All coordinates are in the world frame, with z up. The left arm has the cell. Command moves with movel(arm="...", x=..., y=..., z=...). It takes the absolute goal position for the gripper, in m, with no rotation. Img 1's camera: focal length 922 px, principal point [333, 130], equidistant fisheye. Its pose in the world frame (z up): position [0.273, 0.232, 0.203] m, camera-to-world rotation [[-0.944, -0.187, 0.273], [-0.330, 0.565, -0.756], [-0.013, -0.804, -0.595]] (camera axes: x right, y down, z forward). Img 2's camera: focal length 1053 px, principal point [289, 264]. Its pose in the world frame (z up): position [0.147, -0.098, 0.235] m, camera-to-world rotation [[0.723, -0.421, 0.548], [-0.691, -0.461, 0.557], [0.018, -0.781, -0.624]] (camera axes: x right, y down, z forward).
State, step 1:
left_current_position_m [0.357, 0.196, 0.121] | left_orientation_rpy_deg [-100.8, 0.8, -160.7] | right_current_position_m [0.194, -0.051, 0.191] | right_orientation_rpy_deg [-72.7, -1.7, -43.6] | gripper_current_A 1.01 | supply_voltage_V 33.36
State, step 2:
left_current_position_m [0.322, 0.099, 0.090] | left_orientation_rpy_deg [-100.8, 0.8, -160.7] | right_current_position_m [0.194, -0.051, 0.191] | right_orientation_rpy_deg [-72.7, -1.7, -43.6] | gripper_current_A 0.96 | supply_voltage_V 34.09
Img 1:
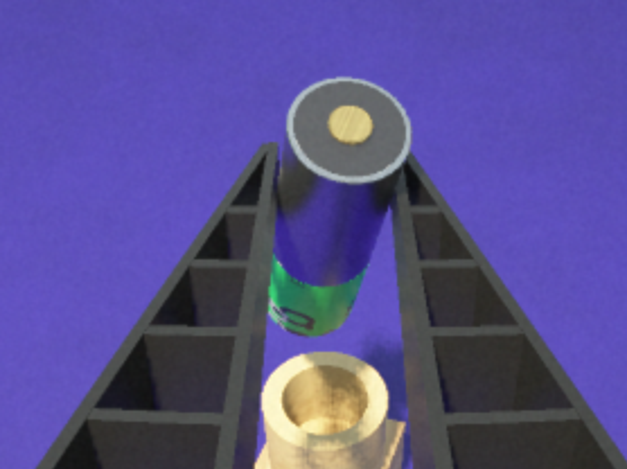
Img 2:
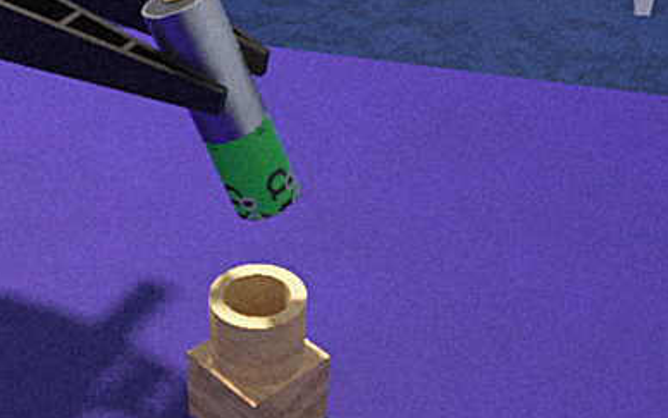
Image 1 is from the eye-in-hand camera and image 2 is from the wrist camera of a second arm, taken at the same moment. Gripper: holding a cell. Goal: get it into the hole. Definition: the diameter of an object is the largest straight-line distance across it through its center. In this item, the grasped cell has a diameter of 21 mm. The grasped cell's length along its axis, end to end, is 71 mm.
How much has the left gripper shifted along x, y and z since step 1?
[-0.035, -0.097, -0.031]
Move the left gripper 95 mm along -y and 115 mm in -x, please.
movel(arm="left", x=0.207, y=0.004, z=0.090)
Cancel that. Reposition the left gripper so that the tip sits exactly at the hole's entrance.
movel(arm="left", x=0.319, y=0.100, z=0.053)
